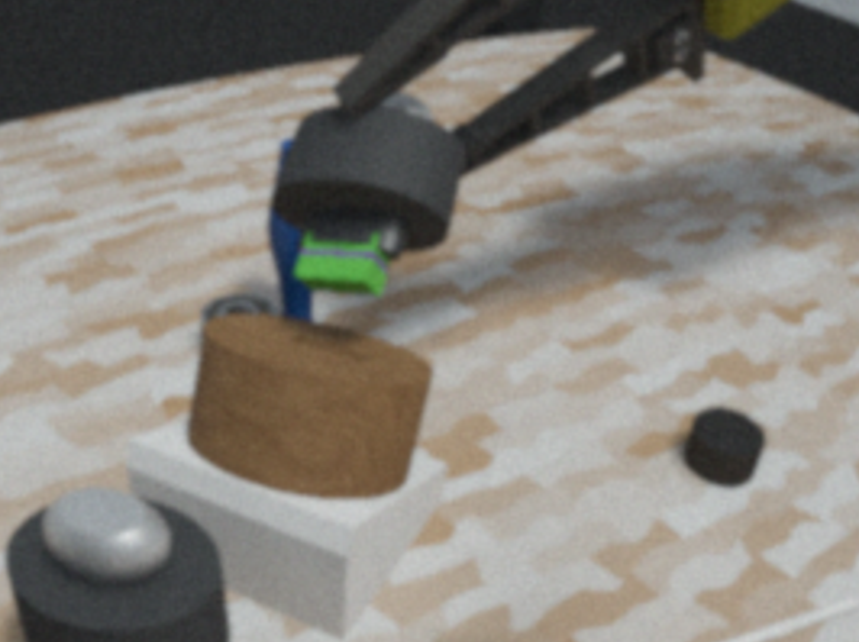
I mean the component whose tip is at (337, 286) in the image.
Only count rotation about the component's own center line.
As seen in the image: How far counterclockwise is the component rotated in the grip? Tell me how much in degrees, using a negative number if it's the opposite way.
8
